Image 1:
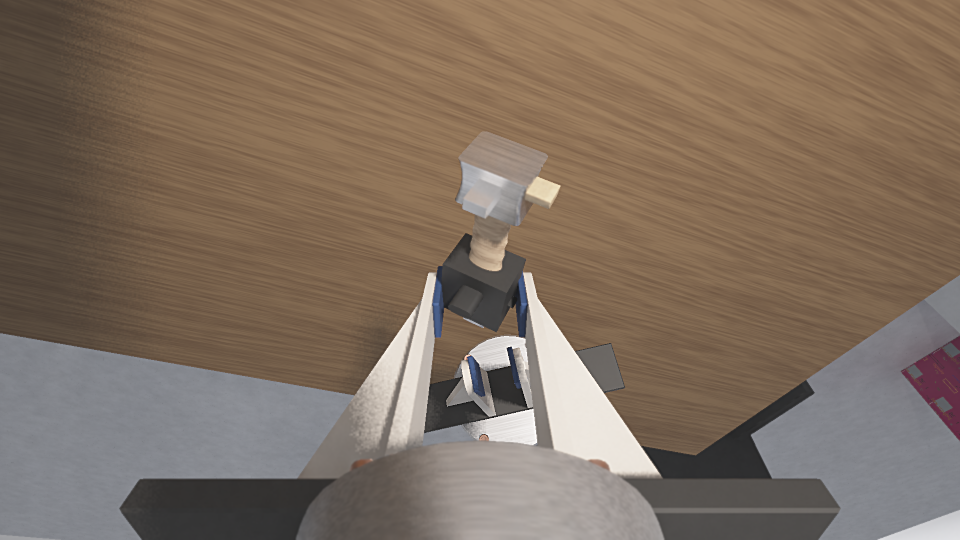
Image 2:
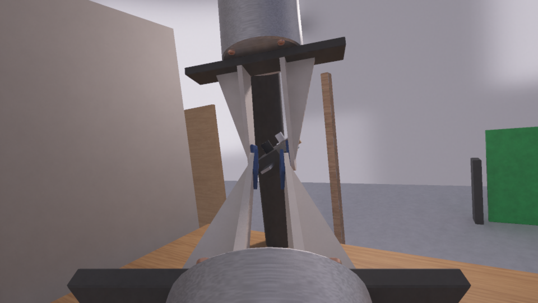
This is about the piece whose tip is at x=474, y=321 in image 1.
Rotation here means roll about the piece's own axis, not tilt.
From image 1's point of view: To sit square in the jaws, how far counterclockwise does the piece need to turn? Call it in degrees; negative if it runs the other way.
+26
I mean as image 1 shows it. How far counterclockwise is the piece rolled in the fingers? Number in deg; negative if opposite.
-26
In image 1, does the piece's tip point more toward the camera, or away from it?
Away
